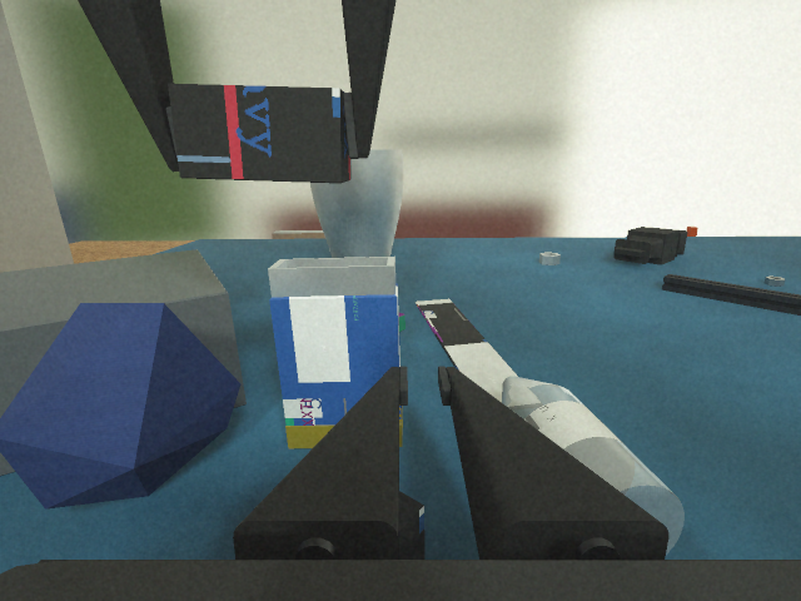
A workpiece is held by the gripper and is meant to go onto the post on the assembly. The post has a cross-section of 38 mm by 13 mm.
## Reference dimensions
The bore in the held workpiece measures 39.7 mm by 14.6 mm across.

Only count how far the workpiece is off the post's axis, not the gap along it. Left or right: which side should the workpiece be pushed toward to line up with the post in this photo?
right
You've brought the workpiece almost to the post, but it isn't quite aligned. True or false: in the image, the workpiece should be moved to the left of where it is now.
False
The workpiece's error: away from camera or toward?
Toward the camera.
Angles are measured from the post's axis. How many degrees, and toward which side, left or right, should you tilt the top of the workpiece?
3 degrees, left
